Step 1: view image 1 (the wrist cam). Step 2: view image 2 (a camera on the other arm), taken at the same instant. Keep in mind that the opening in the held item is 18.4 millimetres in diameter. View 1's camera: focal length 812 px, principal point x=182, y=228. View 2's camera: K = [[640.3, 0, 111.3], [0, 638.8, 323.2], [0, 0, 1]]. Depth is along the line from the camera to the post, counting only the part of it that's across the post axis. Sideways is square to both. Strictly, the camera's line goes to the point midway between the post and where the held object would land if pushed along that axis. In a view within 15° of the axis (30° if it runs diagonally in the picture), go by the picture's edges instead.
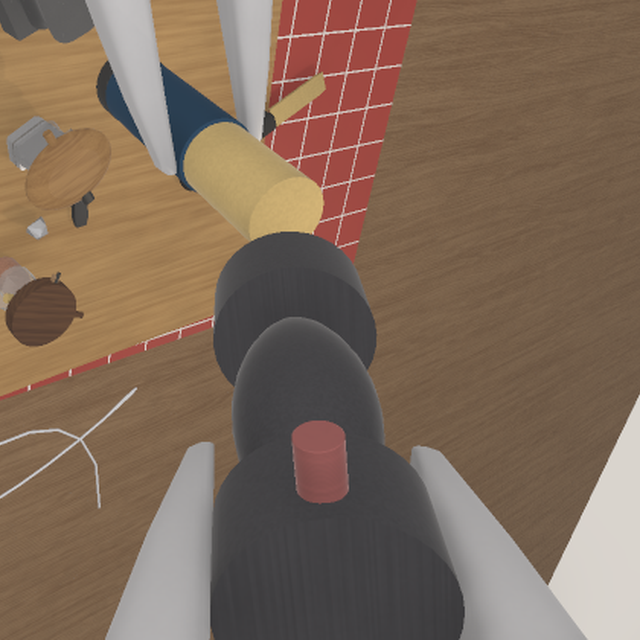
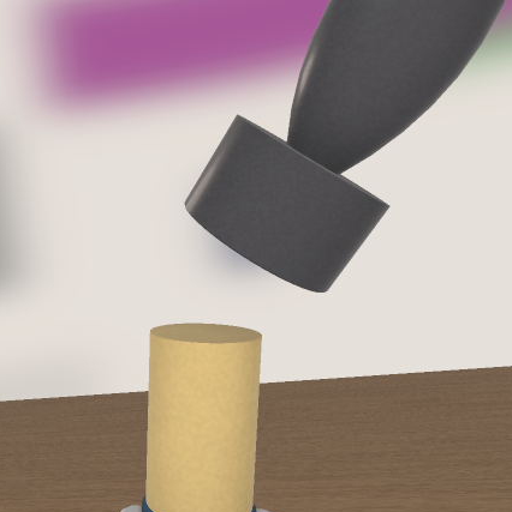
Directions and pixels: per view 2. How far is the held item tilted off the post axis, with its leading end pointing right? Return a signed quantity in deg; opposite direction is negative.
-30
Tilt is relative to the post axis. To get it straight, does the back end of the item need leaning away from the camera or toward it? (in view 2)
Away from the camera
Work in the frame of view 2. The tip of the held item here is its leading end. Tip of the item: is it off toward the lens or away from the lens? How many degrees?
Away from the lens, 10°
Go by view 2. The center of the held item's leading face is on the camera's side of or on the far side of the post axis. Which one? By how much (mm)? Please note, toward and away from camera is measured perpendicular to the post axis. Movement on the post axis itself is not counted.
far side, 8.8 mm
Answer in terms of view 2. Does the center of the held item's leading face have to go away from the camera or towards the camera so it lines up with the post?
towards
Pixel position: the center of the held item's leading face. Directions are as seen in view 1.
x=288, y=298
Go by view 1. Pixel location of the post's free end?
x=287, y=216
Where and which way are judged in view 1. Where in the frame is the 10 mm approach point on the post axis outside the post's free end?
x=316, y=241
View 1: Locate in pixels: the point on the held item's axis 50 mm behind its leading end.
x=314, y=476
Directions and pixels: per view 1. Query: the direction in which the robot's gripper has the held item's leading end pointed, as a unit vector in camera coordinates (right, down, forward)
[0.05, -0.37, 0.93]
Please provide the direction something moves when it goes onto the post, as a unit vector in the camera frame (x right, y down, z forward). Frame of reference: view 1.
[-0.45, -0.47, 0.76]
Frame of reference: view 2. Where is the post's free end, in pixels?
x=205, y=332
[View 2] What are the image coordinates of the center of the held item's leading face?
x=255, y=245
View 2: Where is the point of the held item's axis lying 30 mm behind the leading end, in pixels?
x=371, y=71
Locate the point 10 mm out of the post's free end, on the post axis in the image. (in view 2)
x=207, y=267
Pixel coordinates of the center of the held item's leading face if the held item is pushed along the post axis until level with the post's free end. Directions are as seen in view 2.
x=250, y=325
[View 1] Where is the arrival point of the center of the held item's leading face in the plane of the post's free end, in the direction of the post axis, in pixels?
x=251, y=262
